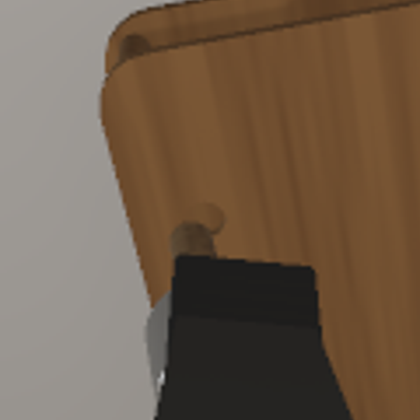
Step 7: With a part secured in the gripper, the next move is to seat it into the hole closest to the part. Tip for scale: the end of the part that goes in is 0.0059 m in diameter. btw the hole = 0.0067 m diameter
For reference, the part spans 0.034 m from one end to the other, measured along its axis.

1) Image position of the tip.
[190, 239]
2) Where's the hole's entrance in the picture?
[204, 220]
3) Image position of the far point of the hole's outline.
[204, 238]
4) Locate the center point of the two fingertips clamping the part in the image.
[230, 360]
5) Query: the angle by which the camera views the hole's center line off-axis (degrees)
32°
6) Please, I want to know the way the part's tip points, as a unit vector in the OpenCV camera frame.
[-0.15, -0.57, 0.81]
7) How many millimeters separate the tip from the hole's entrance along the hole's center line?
23.9 mm
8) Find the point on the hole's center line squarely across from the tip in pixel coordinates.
[207, 308]
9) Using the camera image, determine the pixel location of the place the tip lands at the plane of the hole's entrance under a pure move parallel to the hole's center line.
[189, 155]
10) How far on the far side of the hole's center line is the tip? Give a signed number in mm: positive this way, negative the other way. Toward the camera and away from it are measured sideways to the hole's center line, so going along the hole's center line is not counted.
-11.7
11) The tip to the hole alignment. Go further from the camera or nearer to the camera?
Further
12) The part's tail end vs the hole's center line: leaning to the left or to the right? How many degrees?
Hard to tell from this view: somewhere between 14° left and 28° right. A closer look or another angle would help.
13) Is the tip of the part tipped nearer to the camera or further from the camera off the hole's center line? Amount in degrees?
Hard to tell from this view: probably between 8° nearer and 33° further. I'd look again from closer, or from another side.
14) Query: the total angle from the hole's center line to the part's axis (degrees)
7°
